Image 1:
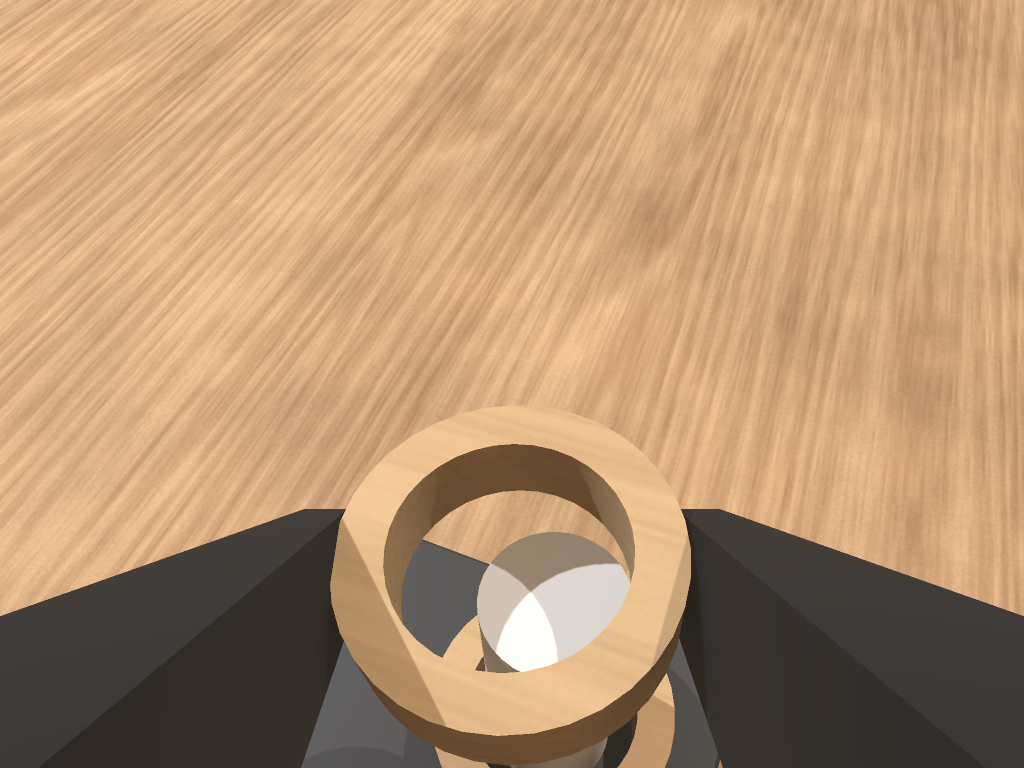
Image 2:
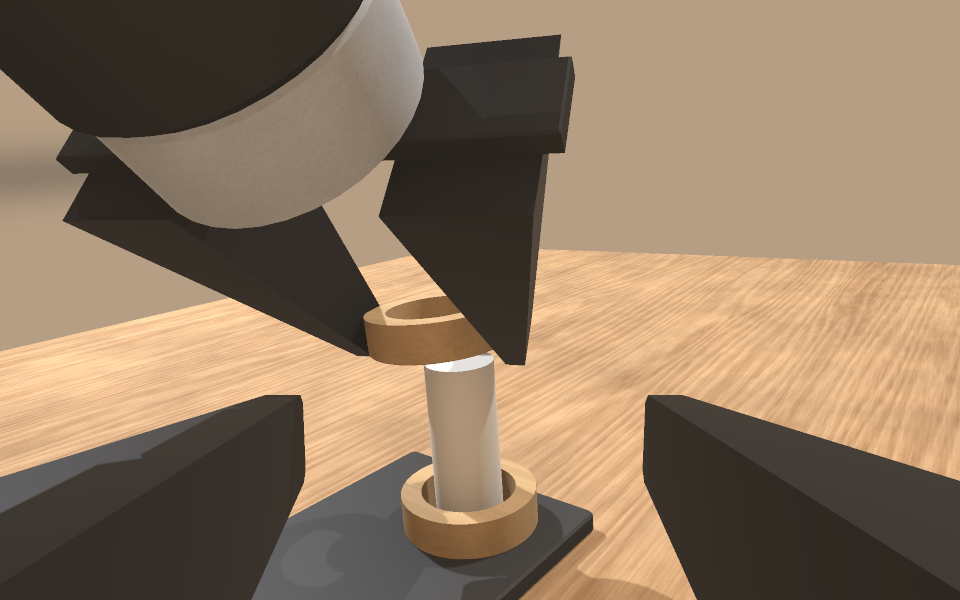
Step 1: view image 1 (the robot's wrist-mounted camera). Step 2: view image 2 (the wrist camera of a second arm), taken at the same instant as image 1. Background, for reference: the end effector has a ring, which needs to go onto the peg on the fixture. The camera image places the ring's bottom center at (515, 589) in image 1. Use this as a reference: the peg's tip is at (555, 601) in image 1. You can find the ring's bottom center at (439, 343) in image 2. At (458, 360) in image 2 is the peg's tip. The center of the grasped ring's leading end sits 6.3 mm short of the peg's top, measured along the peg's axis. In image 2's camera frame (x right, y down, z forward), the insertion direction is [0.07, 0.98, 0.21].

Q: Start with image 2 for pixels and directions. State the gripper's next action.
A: Swing the ring's back end 3 deg to the right, pivoting on its bottom. Shift the ring 6 mm to the right. Then guide it straight on.
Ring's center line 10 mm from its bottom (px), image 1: (509, 557)
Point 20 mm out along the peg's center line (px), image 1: (557, 538)
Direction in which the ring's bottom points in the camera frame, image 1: [0.08, 0.63, 0.77]
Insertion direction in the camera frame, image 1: [0.03, 0.63, 0.77]
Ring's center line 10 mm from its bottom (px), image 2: (436, 314)
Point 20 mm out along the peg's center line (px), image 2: (454, 303)
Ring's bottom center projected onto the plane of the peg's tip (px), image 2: (441, 360)
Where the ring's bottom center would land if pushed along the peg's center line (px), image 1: (516, 607)
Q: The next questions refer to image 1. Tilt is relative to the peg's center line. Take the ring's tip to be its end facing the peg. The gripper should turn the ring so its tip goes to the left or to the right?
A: So the tip goes to the left.
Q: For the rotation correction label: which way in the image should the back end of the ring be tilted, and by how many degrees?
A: Right, 3°
